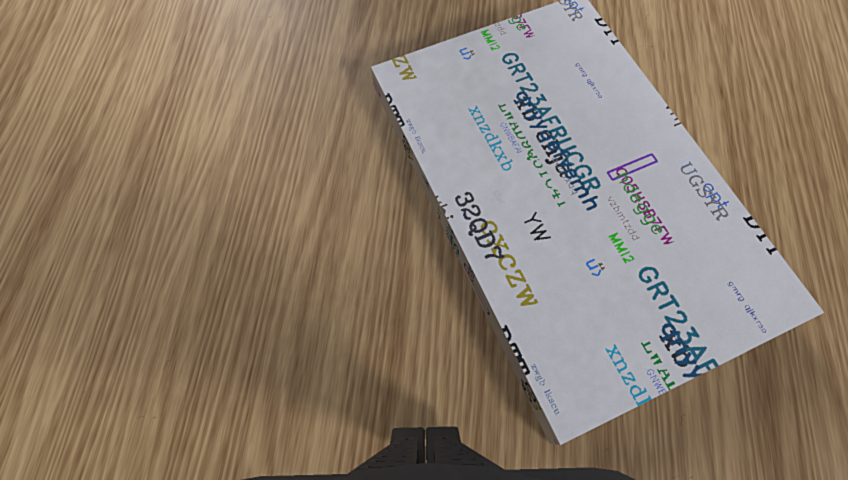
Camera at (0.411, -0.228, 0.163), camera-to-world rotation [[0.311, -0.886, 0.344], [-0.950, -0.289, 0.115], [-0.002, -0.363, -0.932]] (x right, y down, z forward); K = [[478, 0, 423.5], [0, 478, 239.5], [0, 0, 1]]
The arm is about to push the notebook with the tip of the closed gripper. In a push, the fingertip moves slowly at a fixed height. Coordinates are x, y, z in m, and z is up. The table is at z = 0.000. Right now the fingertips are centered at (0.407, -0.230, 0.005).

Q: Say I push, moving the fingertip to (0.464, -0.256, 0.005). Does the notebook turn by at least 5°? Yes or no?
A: Yes

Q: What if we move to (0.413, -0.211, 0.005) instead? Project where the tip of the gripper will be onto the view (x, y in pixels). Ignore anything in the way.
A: (376, 399)

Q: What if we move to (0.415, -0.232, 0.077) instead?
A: (451, 405)

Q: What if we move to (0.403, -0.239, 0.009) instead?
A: (449, 466)
